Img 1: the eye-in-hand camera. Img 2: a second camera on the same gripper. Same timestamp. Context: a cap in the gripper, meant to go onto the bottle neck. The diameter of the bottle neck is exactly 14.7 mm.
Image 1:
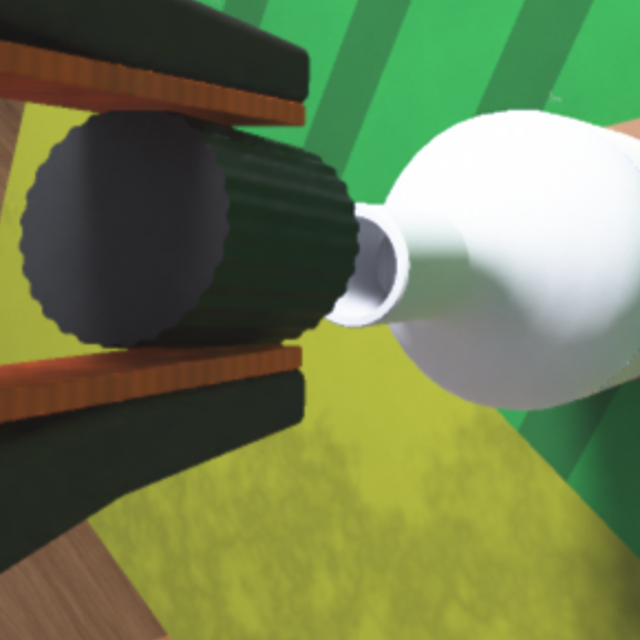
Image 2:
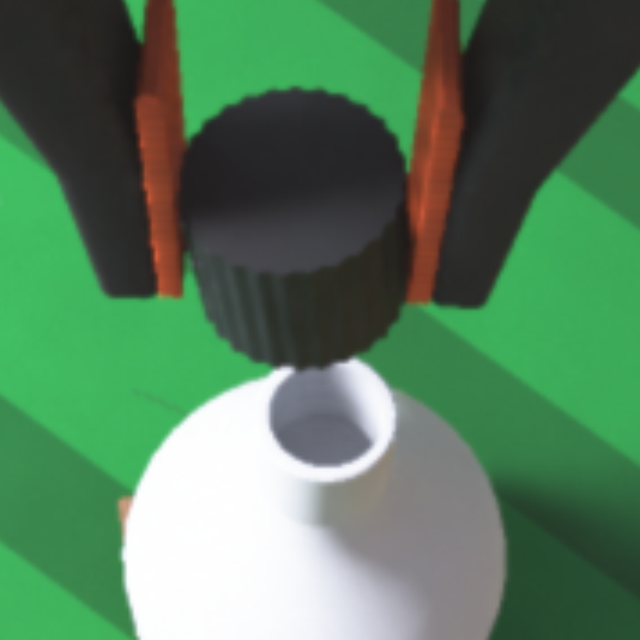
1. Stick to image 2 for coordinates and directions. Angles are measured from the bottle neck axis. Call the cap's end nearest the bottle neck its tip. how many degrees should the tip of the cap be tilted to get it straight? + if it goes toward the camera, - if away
-2°
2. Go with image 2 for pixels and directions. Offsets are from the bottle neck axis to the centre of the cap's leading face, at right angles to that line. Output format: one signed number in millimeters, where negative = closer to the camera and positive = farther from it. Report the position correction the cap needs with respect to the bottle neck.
-5.0
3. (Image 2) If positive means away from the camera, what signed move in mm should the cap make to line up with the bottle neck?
-5.0 mm
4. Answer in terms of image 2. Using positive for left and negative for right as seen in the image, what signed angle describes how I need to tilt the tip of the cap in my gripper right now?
6°
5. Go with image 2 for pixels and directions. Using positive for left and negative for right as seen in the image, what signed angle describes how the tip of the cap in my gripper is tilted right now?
-6°
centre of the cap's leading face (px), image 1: (269, 244)
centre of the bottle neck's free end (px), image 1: (352, 266)
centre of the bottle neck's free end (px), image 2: (326, 414)
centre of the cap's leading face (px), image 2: (305, 280)
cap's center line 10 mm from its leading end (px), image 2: (295, 216)
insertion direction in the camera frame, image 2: [-0.05, 0.47, 0.88]
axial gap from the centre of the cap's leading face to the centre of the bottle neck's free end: 17.9 mm
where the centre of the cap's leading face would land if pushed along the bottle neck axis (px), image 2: (301, 370)
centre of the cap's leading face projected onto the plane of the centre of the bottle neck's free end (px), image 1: (390, 244)
